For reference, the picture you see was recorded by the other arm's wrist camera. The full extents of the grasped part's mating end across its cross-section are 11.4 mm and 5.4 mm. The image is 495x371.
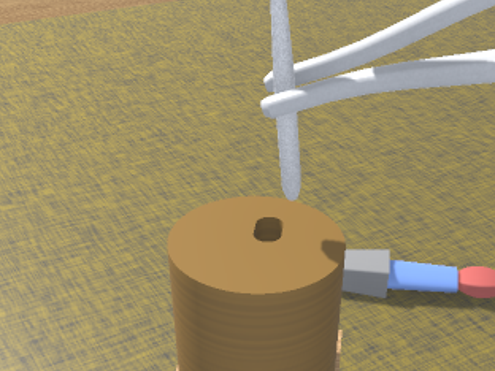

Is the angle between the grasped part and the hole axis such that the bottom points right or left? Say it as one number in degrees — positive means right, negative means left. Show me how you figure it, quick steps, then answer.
Bottom at (292, 194)
50 mm back along its center line: (280, 26)
If it were straight, that would be at (298, 21)
The difference has a component of 17.7 px left
At about 3.9 px/mm, that's 17.7 / 3.9 = 4.5 mm
Its top leans asin(4.5 / 50) = 5° that way, so its bottom points right
So: 5
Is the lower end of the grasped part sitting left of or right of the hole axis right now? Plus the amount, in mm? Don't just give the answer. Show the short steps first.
Bottom at (292, 194), hole at (268, 229)
Gap along the axis ≈ 12.8 mm
Pushed straight in, it lands at (291, 230)
Its miss has a component of 22.8 px right
Scale that way ≈ 3.21 px/mm
Offset = 22.8 / 3.21 = 7.1 mm
So: 7.1 mm right
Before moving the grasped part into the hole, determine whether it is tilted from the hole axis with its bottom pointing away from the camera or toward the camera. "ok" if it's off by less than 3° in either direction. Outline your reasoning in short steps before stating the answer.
Bottom at (292, 194)
50 mm back along its center line: (280, 26)
If it were straight, that would be at (298, 21)
The difference has a component of 4.3 px toward the camera
At about 1.31 px/mm, that's 4.3 / 1.31 = 3.3 mm
Its top leans asin(3.3 / 50) = 4° that way, so its bottom points away from the camera
So: away
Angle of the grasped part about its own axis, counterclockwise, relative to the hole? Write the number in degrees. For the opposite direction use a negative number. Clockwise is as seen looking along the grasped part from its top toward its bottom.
4
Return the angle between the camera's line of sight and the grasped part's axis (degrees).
57
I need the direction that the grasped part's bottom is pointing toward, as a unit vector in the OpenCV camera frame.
[0.04, 0.70, 0.71]
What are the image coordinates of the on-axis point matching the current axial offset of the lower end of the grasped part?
(268, 192)
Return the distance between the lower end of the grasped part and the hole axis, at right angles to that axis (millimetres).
7.1
